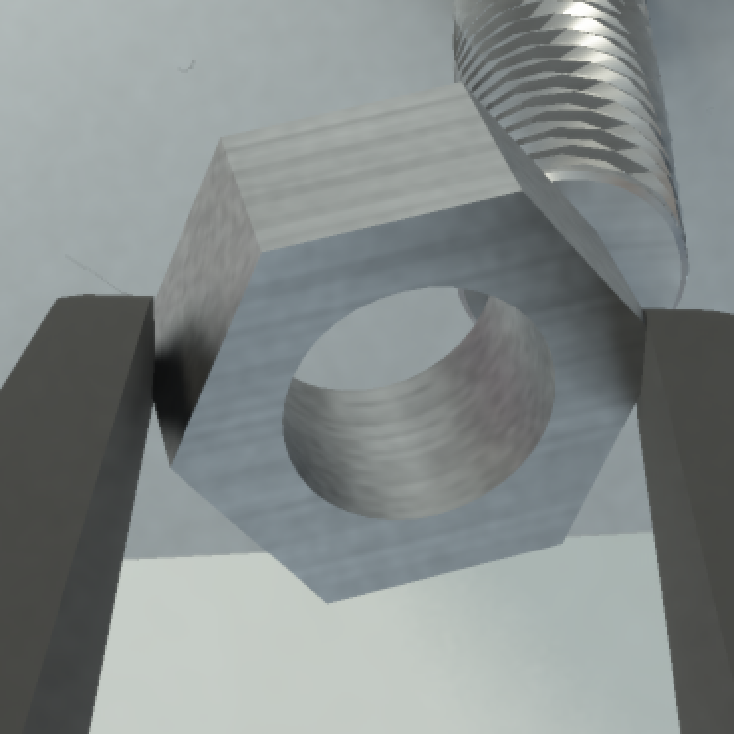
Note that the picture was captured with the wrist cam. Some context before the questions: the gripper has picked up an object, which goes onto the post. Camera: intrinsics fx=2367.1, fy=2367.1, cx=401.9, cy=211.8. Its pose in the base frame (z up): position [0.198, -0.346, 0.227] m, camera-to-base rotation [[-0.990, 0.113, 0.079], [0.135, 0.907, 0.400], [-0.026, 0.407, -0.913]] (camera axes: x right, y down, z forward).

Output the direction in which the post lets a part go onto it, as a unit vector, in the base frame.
[-0.01, -0.11, -0.99]
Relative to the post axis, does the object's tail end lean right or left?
Right
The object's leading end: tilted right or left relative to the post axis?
Left
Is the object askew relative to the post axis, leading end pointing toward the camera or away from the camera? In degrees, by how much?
Toward, 1°
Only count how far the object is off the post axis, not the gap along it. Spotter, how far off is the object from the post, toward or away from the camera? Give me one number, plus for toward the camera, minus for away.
+3.3 mm
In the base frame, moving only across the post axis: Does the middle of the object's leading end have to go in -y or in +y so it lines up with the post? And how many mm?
+y, 4.3 mm
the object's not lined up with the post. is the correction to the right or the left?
to the right
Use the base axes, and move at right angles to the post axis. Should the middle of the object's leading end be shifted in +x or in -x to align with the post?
-x
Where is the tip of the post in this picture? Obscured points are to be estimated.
(571, 274)
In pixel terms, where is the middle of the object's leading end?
(368, 282)
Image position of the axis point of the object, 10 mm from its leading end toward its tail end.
(419, 403)
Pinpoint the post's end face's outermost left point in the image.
(455, 276)
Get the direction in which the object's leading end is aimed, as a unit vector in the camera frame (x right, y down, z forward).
[-0.23, -0.50, 0.83]
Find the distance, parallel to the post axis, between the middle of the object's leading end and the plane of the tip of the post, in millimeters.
5.8 mm
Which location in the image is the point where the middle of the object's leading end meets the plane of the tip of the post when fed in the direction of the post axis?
(372, 220)
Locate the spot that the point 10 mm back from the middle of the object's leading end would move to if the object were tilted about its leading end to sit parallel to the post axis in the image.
(361, 404)
